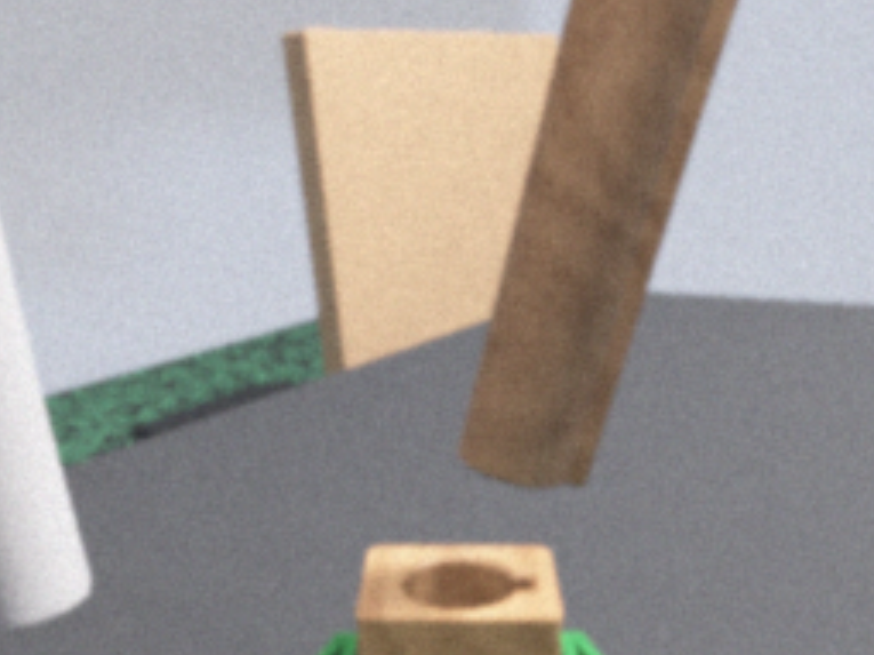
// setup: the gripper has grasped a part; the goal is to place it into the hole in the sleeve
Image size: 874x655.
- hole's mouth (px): [459, 580]
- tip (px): [511, 468]
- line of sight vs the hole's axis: 62.9°
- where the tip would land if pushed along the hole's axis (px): [508, 571]
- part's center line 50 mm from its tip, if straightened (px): [523, 34]
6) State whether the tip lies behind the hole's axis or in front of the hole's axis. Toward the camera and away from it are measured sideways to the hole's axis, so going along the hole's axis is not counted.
behind
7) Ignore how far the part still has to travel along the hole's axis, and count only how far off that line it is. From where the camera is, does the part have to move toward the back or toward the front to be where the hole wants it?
front
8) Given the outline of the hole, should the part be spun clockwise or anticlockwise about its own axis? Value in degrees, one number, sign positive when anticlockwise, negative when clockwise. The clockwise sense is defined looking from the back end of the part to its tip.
1.4
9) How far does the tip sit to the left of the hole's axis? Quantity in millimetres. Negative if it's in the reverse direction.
-6.9
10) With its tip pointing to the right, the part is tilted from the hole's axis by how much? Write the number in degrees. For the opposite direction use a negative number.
-13.5
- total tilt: 13.8°
